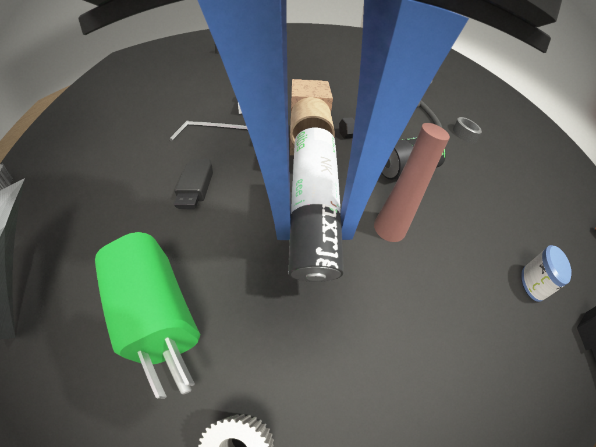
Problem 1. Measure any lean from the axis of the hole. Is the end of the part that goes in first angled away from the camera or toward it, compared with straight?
toward
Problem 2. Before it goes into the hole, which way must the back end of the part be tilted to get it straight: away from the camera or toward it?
The back end must be tilted 9° toward the camera.
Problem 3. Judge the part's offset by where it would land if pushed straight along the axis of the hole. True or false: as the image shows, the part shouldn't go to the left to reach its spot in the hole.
False
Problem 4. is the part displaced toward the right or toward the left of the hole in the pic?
toward the right
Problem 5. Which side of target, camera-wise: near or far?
Near.
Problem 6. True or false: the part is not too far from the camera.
True
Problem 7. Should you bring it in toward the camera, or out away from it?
Out away from it
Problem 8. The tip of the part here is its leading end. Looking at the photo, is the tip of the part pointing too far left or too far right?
It's pointing too far right.
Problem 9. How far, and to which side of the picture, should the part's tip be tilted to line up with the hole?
3° to the left
